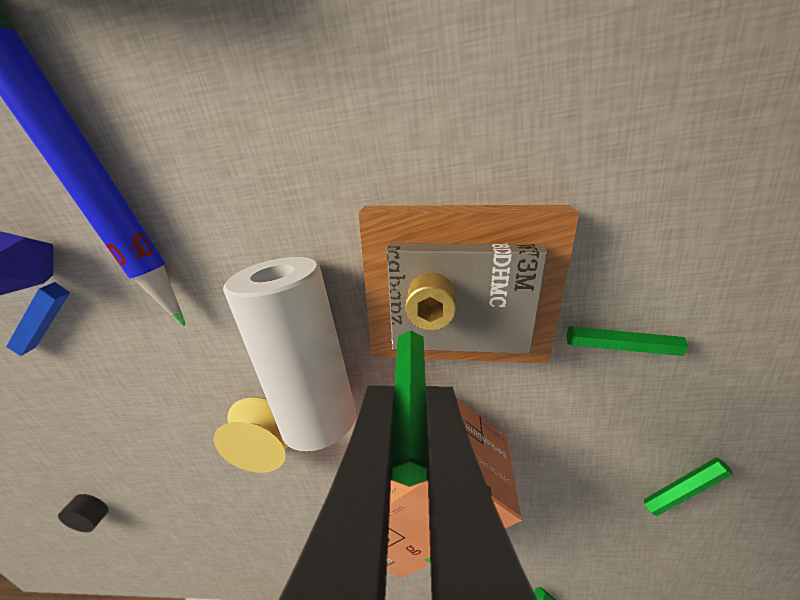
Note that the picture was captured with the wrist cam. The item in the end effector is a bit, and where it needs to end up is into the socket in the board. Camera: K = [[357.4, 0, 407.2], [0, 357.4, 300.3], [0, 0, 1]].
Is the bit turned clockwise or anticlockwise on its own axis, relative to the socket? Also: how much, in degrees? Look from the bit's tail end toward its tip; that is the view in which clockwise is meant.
clockwise, 1.7°

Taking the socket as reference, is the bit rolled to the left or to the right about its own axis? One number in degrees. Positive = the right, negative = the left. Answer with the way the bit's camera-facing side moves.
1.7

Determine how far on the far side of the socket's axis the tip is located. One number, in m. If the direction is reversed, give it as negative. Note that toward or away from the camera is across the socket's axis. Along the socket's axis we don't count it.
0.005
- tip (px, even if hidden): x=410, y=341
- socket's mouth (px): x=430, y=309
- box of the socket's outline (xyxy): [417, 297, 443, 321]
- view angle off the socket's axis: 29.5°
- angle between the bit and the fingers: 0.0°
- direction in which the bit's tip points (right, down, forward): [0.01, -0.48, 0.87]
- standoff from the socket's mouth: 0.012 m
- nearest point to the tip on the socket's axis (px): x=428, y=330
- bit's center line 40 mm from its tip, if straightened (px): x=392, y=456
